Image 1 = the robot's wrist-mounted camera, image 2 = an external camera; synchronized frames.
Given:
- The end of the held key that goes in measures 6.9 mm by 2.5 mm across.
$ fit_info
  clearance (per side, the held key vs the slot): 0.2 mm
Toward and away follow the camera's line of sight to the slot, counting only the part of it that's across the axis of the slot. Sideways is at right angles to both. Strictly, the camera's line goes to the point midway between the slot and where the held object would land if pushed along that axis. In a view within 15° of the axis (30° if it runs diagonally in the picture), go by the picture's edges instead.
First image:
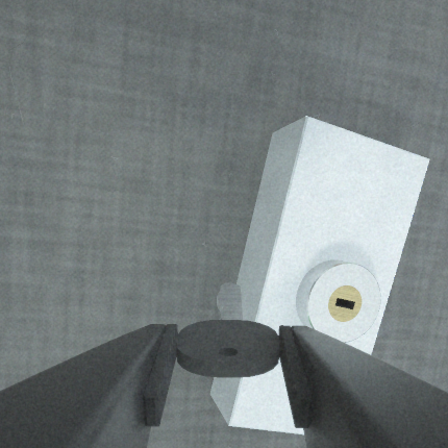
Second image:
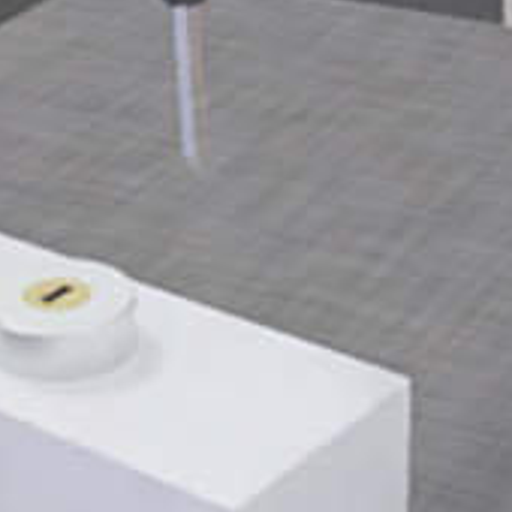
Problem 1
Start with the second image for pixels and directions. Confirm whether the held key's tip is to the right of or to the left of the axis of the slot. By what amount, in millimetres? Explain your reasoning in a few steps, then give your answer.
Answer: Tip at (198, 167), slot at (56, 294)
Gap along the axis ≈ 7.8 mm
Pushed straight in, it lands at (199, 204)
Its miss has a component of 145.7 px to the right
Scale that way ≈ 5.36 px/mm
Offset = 145.7 / 5.36 = 27.2 mm
=> Right, 27.2 mm

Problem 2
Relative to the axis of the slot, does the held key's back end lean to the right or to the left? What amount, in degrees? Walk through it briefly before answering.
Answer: Tip at (198, 167)
30 mm back along its center line: (187, 12)
If it were straight, that would be at (194, 21)
The difference has a component of 5.1 px to the left
At about 5.32 px/mm, that's 5.1 / 5.32 = 1.0 mm
Its back end leans asin(1.0 / 30) = 2° that way, so its tip points to the right
=> Left, 2°

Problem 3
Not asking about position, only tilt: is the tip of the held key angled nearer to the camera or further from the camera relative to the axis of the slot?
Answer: Nearer

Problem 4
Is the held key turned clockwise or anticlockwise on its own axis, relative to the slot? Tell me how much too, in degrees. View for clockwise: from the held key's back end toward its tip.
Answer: Anticlockwise, 14°

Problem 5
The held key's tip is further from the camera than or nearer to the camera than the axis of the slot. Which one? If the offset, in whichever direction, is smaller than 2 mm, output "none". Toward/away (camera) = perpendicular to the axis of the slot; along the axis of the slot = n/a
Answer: Further

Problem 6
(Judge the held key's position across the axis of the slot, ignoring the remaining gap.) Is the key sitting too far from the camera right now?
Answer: Yes
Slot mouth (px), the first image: (345, 303)
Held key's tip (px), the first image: (228, 286)
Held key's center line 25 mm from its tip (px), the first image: (228, 317)
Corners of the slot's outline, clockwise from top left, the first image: (337, 297), (355, 301), (353, 309), (334, 305)
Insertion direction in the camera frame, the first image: [-0.26, -0.23, 0.94]
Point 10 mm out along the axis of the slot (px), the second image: (53, 245)
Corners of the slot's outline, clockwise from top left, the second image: (37, 300), (63, 284), (75, 289), (49, 304)
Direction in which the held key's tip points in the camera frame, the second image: [0.08, 0.99, 0.13]
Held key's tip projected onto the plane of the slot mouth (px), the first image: (222, 283)
